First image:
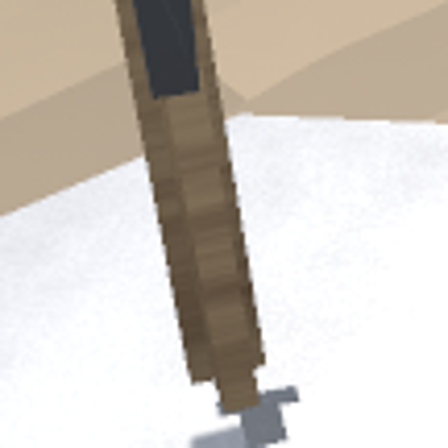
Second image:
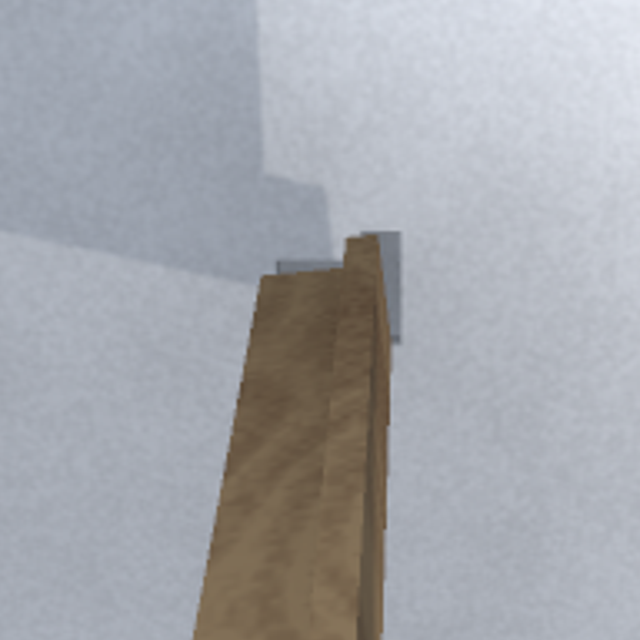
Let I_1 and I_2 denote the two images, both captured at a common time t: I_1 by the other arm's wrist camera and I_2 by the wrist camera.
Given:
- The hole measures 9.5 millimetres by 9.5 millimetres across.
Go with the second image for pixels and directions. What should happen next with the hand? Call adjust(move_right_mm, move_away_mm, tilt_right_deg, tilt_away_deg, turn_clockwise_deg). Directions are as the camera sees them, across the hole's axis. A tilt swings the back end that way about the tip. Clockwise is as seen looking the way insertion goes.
adjust(1.0, 2.4, 0, 0, 6)

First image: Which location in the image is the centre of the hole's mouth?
(261, 418)

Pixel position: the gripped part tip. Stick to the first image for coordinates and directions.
(234, 388)

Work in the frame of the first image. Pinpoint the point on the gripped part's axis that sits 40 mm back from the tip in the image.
(183, 108)

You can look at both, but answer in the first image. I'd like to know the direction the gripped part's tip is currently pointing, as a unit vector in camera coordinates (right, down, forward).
[0.04, 0.78, 0.63]

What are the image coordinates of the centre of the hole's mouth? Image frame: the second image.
(338, 289)

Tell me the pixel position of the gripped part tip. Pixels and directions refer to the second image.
(324, 293)

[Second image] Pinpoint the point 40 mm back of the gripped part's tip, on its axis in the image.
(290, 607)

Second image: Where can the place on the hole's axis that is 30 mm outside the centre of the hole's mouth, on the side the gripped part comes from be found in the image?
(318, 492)

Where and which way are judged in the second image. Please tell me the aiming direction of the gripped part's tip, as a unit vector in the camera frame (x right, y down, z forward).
[-0.01, -0.36, 0.93]

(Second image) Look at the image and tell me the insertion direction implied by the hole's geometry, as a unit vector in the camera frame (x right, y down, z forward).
[-0.01, -0.36, 0.93]

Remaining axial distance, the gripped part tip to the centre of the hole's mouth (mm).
6.1 mm

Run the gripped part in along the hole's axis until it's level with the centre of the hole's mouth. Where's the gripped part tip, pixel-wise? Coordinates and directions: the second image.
(328, 259)

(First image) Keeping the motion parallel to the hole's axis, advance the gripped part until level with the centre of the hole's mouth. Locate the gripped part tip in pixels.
(241, 426)
